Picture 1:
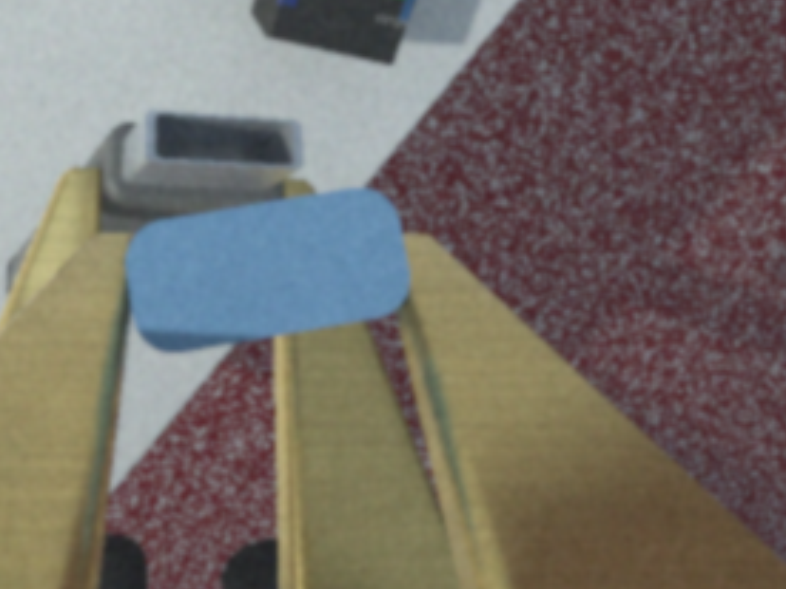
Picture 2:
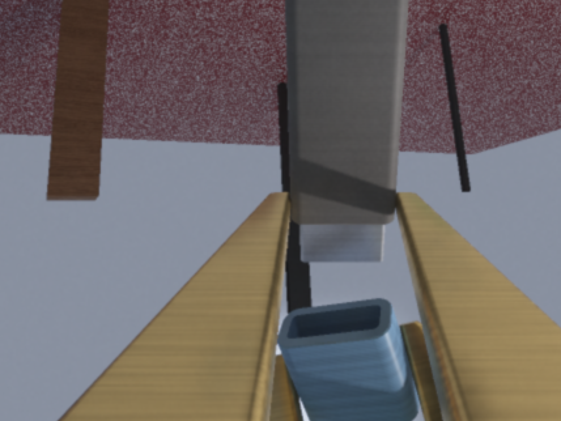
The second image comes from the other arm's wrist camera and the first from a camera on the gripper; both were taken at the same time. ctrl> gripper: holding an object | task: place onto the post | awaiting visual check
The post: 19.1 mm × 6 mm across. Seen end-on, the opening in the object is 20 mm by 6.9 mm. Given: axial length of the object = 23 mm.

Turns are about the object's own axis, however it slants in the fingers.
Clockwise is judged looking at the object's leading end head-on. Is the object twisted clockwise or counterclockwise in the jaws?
clockwise

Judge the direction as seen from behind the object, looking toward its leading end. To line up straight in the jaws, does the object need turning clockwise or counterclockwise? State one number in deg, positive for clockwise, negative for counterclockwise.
10

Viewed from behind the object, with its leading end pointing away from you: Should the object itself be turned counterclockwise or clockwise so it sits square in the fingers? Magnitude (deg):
clockwise, 10 degrees
